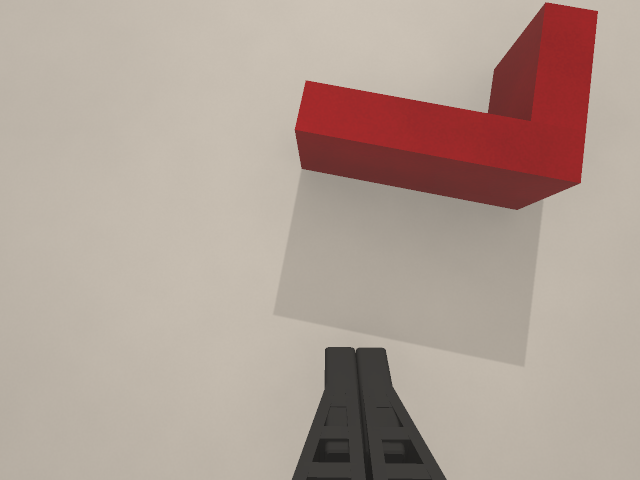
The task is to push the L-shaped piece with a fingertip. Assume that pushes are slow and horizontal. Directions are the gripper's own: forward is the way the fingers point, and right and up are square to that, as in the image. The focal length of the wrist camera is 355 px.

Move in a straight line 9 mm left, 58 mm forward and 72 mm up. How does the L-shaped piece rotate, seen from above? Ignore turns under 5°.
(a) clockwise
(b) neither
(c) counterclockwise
a

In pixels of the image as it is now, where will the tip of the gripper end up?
[328, 94]

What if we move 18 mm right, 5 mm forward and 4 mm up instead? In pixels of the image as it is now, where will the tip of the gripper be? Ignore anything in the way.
[409, 345]

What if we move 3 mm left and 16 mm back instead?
[348, 412]

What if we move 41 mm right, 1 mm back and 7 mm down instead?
[481, 384]

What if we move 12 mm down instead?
[351, 389]

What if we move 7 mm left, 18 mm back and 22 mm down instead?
[331, 464]
